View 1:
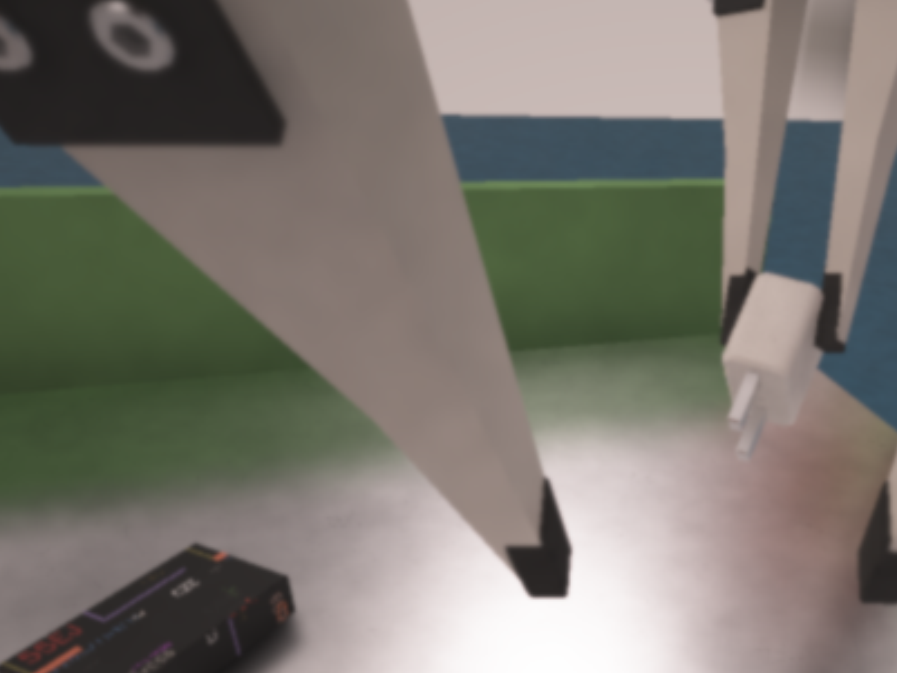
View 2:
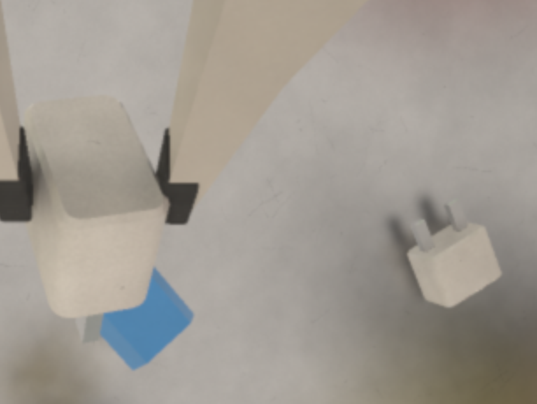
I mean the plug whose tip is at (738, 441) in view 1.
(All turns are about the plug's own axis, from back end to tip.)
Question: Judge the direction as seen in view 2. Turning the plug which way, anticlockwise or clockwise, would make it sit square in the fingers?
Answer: Clockwise

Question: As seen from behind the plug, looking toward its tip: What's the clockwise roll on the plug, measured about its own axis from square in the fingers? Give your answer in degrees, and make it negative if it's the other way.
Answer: -16
